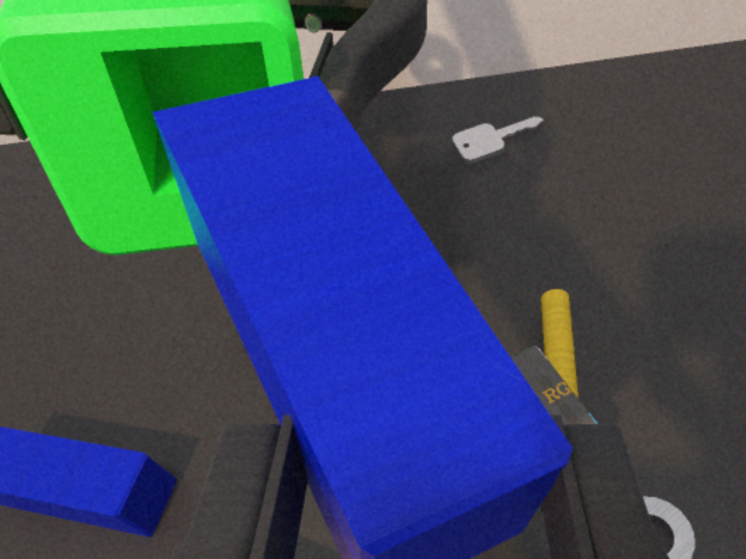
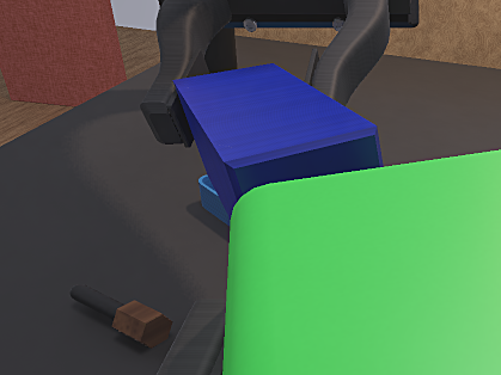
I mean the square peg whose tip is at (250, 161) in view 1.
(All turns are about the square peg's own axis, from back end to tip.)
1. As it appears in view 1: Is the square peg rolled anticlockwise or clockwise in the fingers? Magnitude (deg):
Clockwise, 5 degrees

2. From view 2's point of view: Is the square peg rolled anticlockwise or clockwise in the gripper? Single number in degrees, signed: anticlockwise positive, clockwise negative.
+5
